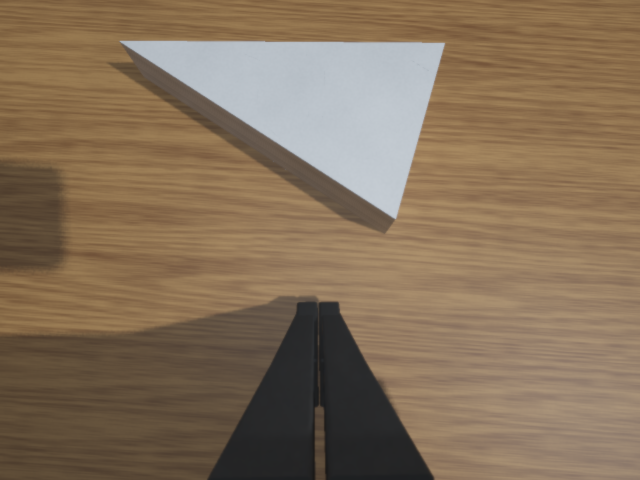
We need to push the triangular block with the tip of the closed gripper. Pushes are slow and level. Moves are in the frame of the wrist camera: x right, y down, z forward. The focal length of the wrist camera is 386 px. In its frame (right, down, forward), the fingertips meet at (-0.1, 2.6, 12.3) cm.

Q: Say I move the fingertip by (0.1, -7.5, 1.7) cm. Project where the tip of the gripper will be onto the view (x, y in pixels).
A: (320, 104)

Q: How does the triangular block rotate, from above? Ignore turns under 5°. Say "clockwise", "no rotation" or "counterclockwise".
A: counterclockwise
